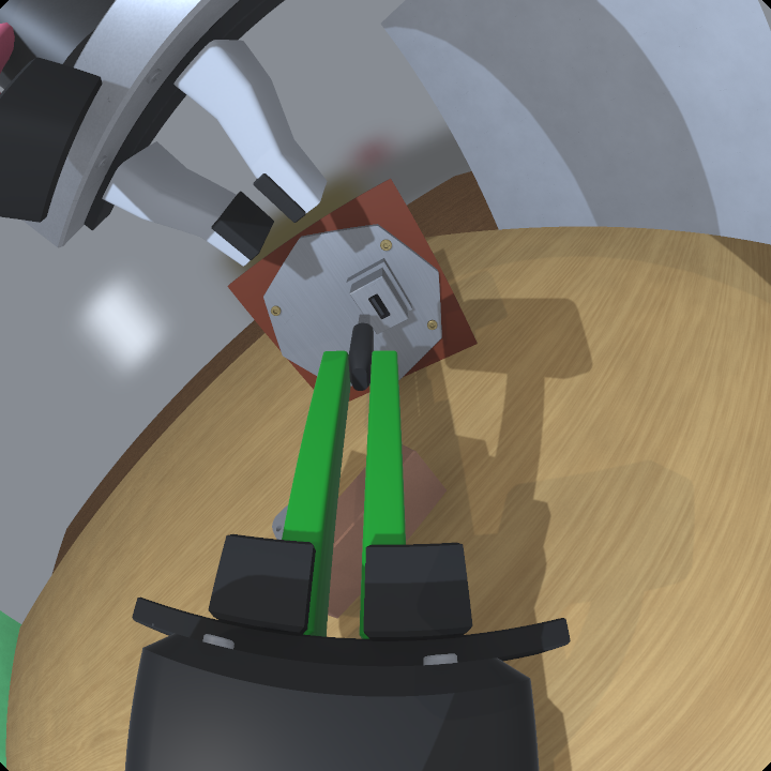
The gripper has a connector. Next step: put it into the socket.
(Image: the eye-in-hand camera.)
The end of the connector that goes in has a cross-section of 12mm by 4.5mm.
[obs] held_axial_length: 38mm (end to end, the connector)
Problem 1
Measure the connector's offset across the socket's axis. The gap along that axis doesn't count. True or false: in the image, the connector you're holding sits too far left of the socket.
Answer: True
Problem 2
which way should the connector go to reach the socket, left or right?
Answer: right
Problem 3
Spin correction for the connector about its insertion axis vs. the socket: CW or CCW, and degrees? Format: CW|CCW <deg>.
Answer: CCW 30
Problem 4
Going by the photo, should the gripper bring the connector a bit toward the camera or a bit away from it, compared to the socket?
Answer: A bit toward the camera, 5 mm.
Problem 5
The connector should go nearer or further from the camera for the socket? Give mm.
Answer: Nearer, 5 mm.
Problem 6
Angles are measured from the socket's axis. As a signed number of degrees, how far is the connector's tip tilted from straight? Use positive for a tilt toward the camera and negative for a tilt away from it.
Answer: +2°
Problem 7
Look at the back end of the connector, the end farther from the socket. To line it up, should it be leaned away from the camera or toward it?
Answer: Toward it
